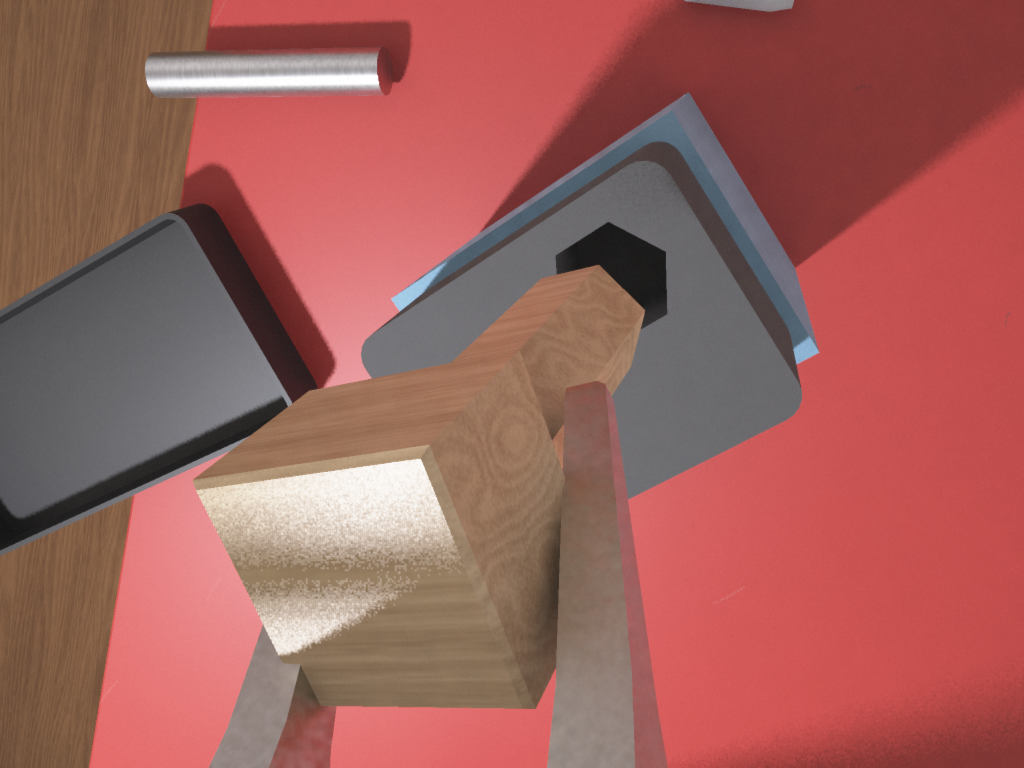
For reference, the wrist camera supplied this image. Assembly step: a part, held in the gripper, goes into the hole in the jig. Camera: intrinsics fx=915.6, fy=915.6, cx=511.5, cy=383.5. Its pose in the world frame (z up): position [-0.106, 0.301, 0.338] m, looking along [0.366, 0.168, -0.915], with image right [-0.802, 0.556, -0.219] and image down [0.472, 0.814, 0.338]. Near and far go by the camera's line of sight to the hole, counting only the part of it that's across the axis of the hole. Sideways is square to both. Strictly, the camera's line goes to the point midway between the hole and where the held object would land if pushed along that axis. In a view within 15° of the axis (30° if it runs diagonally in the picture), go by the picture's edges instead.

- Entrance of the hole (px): (611, 284)
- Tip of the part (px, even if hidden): (587, 321)
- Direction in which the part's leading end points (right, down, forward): [0.37, -0.42, 0.83]
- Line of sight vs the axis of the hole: 15 degrees

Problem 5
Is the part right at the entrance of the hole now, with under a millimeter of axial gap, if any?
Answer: No
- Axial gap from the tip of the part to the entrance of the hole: 31.5 mm
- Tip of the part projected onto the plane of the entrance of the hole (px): (606, 284)

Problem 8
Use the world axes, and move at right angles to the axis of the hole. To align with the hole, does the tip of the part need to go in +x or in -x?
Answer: -x

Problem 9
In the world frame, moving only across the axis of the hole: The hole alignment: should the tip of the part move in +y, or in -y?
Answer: +y

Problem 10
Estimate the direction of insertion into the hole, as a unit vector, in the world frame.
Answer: [0.00, 0.00, -1.00]

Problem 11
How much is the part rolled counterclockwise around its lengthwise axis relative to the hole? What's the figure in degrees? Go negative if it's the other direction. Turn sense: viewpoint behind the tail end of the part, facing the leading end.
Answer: -16

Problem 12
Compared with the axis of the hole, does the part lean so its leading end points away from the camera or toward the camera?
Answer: Toward

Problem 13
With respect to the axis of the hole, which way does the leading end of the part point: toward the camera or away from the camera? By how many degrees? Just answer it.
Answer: Toward, 9 degrees

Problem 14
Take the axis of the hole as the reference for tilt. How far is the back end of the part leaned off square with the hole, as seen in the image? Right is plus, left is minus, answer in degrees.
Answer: -6°

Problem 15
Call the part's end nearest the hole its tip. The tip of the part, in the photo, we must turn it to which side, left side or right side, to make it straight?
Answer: left

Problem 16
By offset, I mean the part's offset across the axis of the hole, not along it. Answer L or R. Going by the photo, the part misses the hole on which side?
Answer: L

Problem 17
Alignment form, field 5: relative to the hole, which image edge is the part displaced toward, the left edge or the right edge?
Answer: Left edge

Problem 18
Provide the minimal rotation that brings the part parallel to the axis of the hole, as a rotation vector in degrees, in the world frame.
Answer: [0, -11, 0]
